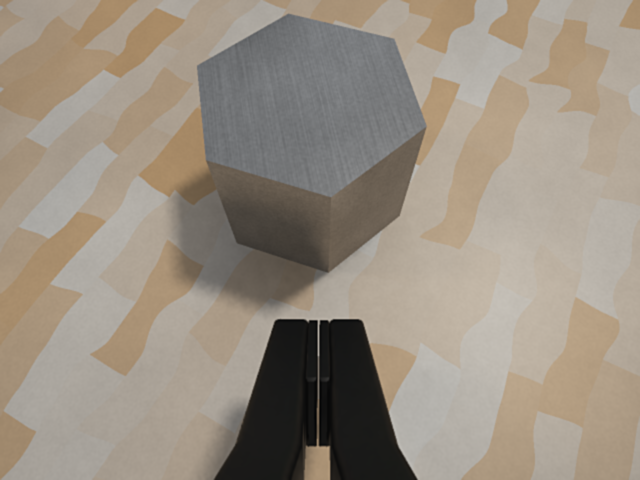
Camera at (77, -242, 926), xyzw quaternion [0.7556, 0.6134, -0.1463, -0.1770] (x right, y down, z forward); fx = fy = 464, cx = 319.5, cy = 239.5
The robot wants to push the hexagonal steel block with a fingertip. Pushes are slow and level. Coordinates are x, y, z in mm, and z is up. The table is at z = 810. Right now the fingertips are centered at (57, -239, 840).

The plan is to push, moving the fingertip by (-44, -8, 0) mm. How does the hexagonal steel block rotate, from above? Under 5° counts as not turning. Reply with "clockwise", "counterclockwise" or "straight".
clockwise

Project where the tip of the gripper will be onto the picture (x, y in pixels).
(245, 167)
